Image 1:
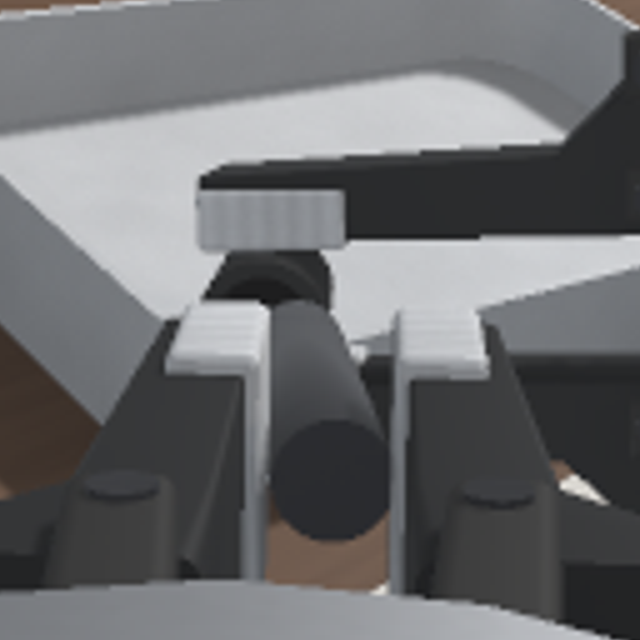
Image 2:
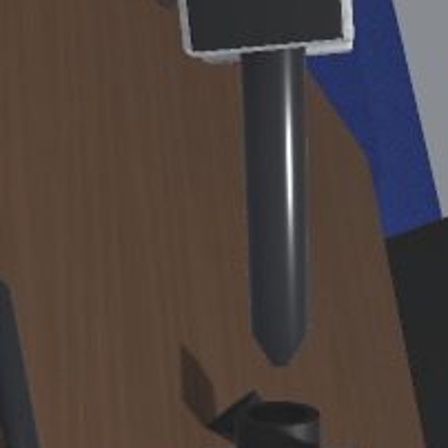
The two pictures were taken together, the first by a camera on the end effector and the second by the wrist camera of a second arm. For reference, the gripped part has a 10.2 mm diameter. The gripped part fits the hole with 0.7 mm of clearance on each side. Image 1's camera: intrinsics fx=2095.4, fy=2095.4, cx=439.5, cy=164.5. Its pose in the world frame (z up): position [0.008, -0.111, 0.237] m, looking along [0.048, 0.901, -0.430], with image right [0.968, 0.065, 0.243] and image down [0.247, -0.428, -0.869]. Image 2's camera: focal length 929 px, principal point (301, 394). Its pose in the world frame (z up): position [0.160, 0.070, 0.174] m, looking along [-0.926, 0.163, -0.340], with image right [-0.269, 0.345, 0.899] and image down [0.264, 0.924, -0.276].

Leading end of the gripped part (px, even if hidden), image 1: (294, 337)
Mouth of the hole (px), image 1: (261, 327)
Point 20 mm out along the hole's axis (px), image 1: (250, 356)
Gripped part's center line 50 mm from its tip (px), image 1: (322, 440)
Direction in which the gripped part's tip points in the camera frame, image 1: [-0.12, -0.10, 0.99]
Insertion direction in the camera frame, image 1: [-0.03, -0.08, 1.00]
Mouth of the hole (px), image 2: (278, 413)
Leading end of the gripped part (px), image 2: (280, 364)
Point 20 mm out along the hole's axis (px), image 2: (278, 305)
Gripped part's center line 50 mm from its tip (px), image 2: (272, 62)
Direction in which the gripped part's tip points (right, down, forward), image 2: [0.01, 0.93, 0.36]
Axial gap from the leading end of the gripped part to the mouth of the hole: 10.4 mm
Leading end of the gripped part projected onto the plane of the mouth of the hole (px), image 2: (280, 420)
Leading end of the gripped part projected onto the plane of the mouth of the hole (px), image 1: (298, 322)
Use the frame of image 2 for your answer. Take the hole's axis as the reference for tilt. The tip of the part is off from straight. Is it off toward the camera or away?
away
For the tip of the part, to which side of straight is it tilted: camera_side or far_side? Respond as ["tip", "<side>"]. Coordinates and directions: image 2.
["tip", "far_side"]
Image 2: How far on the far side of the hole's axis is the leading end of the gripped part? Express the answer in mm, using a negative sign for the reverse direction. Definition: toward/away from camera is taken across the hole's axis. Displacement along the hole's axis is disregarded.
-4.4
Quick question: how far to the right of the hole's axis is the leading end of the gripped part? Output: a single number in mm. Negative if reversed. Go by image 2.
0.3
